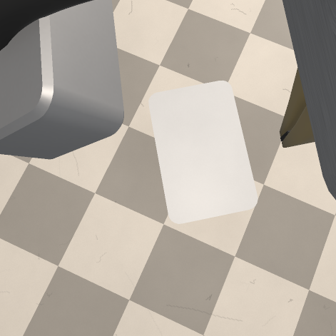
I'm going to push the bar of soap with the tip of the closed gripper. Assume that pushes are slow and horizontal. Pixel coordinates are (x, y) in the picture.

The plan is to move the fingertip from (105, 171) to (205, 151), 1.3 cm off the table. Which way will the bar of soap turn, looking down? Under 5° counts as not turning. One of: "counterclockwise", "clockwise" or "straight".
straight

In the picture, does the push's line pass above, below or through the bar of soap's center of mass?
Through it

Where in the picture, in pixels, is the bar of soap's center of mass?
(201, 153)

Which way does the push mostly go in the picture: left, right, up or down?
right
